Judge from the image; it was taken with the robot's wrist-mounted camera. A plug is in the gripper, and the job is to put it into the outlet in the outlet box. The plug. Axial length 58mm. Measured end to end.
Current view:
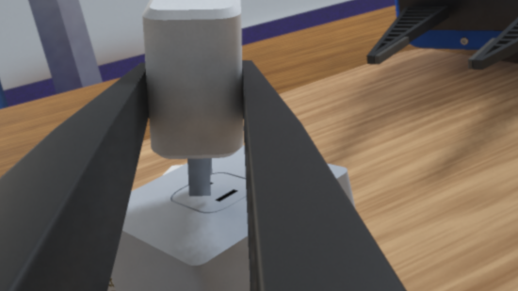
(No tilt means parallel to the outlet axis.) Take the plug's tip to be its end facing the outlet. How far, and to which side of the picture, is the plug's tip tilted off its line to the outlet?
11.1° to the left
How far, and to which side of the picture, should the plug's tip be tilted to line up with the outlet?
11.1° to the right
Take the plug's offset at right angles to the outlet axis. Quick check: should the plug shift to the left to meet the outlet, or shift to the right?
It should shift to the right.
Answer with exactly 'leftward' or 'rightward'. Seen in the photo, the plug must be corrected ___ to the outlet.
rightward
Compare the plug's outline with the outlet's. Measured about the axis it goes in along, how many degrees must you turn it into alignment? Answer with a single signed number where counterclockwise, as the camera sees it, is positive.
+38.9 degrees
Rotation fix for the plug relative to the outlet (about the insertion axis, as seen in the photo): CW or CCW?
CCW
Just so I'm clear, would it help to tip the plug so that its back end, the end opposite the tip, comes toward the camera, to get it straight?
No
